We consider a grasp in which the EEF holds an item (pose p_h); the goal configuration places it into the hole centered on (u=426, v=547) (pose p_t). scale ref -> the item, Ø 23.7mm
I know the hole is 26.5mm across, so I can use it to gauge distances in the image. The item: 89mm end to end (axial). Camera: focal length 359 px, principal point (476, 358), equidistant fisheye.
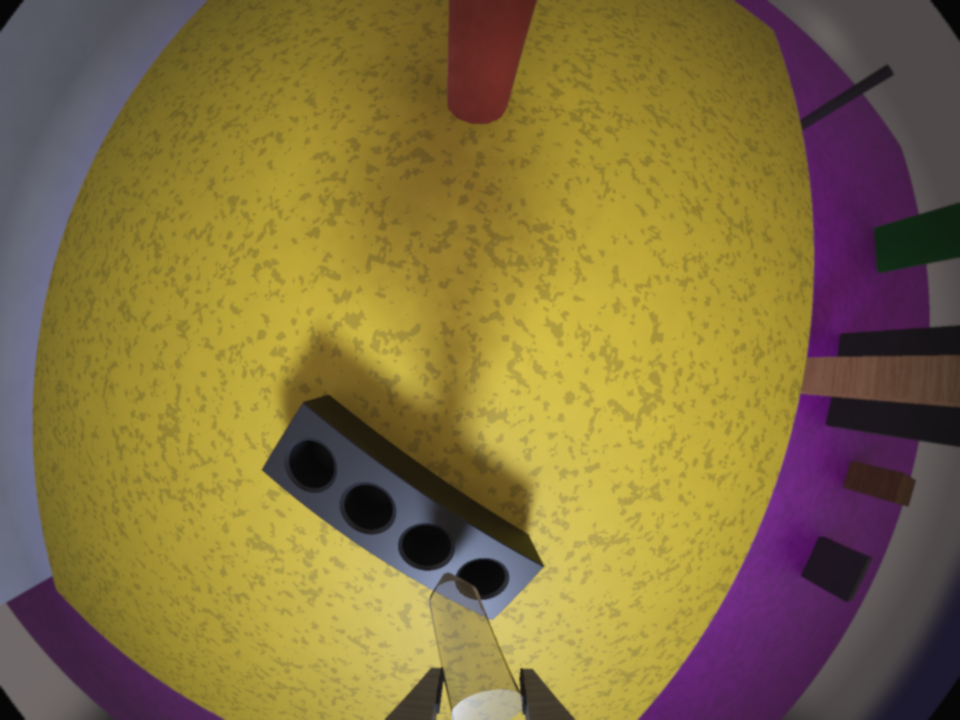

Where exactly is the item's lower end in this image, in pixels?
(447, 577)
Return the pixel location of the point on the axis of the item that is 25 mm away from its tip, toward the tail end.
(455, 604)
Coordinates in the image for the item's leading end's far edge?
(447, 581)
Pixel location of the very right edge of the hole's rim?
(451, 549)
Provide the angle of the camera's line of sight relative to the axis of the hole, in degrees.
29.9
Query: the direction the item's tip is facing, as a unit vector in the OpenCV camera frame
[-0.21, 0.02, 0.98]
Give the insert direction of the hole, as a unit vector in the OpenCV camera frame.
[-0.08, 0.01, 1.00]
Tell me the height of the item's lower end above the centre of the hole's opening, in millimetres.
8.8
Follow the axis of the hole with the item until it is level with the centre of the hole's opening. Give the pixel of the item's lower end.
(447, 568)
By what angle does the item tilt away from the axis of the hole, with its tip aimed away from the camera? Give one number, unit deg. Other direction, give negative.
1.2
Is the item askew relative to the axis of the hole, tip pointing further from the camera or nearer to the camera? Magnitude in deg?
1.2° further
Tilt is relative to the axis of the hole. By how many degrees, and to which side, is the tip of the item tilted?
7.3° to the left
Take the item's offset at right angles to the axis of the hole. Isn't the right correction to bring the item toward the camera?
Yes
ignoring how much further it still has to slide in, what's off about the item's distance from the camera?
it's too far
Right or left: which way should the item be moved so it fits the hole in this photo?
left
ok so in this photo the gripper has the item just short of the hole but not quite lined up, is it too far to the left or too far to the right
too far to the right
